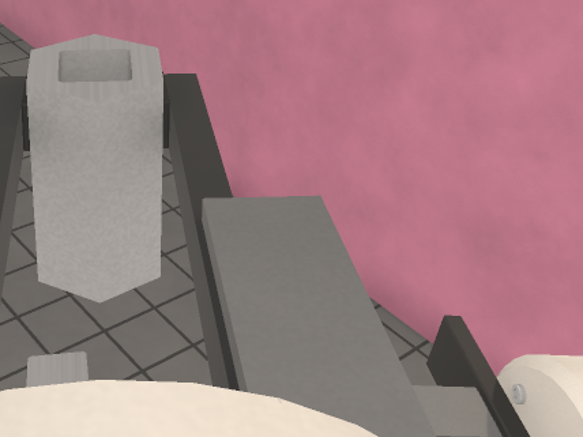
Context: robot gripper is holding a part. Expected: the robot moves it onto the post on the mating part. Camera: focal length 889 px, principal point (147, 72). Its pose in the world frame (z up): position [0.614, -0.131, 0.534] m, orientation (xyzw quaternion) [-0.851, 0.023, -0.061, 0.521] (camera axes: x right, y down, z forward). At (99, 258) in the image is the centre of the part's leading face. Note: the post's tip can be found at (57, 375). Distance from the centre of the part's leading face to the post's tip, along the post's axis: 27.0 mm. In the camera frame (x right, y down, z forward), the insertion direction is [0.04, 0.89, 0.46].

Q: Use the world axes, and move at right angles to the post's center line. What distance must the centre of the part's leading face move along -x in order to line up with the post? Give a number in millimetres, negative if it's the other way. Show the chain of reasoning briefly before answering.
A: Move right ≈ -11.0 mm, along [0.99, 0.03, 0.12]
Move to the far side ≈ -3.6 mm, along [-0.03, 1.00, -0.01]
x: -11.0 × 0.99 + -3.6 × -0.03 = -10.8 mm
So: 10.8

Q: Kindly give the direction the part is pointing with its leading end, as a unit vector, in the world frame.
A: [0.07, -0.01, -1.00]

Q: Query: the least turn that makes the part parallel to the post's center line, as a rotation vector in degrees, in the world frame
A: [1, -3, 0]

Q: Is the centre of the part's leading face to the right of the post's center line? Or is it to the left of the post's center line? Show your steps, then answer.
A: Leading end at (99, 258), post at (57, 375)
Gap along the axis ≈ 27.0 mm
Pushed straight on, it lands at (107, 356)
Its miss has a component of 51.7 px right
Scale that way ≈ 4.71 px/mm
Offset = 51.7 / 4.71 = 11.0 mm
So: Right

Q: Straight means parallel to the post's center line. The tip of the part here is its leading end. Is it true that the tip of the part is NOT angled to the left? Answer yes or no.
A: no

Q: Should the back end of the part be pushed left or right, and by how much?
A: Left, 3°

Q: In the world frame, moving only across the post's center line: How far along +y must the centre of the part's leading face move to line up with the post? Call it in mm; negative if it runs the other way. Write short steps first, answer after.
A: Move right ≈ -11.0 mm, along [0.99, 0.03, 0.12]
Move to the far side ≈ -3.6 mm, along [-0.03, 1.00, -0.01]
y: -11.0 × 0.03 + -3.6 × 1.0 = -3.9 mm
So: -3.9

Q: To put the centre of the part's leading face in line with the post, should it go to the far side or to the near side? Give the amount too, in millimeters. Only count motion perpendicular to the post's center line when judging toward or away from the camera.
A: 3.6 mm to the near side

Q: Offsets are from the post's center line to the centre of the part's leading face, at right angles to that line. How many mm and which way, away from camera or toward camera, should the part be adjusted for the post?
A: 3.6 mm toward the camera.

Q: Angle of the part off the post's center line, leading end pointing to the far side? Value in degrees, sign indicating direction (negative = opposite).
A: 0
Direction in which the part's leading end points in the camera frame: [-0.01, 0.89, 0.45]
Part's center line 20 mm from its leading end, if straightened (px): (92, 175)
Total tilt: 3°
